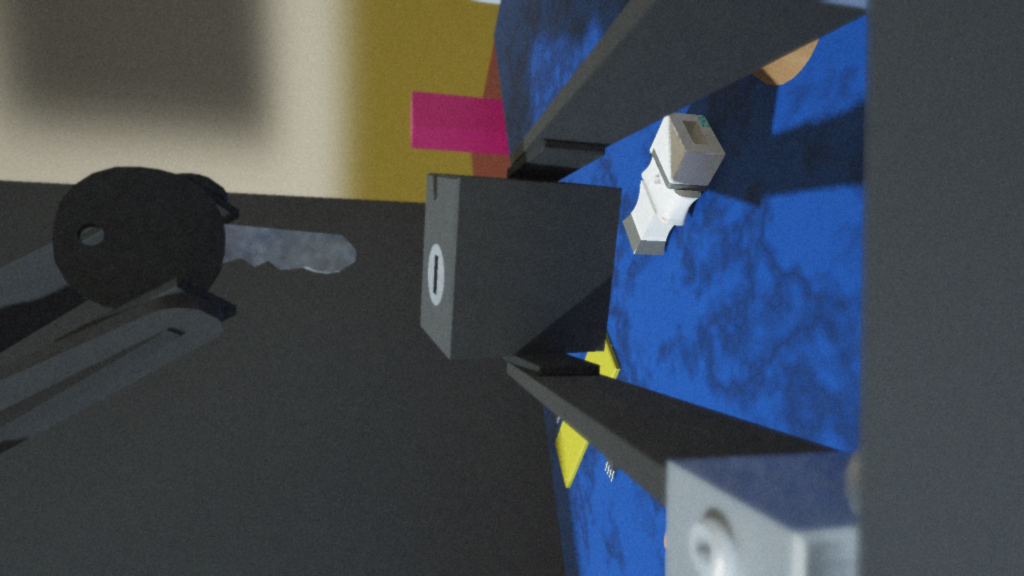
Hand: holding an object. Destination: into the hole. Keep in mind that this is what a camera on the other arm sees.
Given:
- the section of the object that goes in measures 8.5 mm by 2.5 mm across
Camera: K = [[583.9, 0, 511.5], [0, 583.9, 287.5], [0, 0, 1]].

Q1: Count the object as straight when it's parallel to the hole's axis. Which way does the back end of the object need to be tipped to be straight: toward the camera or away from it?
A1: The back end needs to be tipped away from the camera.
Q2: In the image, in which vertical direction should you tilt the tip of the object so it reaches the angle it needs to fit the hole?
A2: Up
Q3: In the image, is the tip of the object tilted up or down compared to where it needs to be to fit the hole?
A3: down
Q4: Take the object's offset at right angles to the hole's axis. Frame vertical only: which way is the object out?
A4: Toward the top
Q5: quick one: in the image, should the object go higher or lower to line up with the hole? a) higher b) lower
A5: b
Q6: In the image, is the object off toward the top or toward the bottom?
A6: Top
